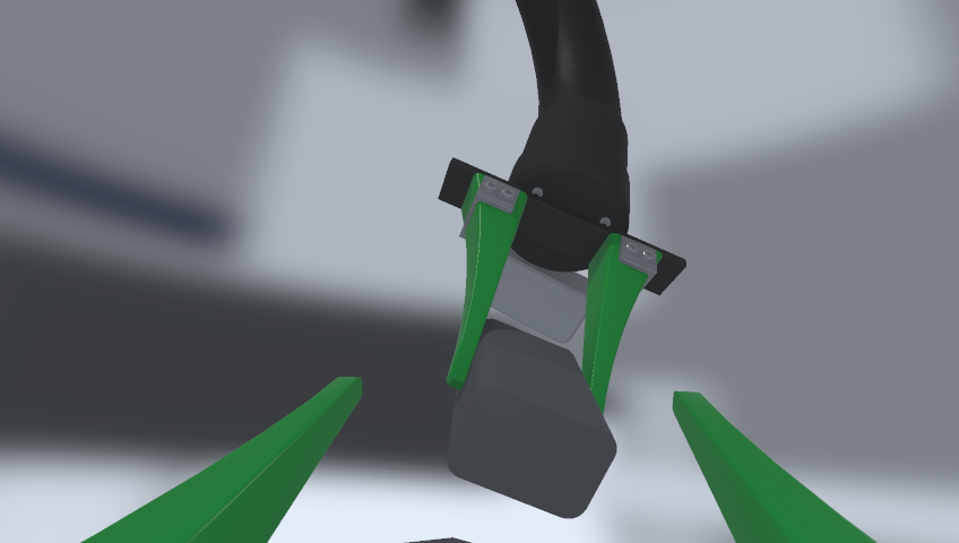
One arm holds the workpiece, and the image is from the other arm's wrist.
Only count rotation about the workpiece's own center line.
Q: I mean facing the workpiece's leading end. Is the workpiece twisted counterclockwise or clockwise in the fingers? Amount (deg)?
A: 0°
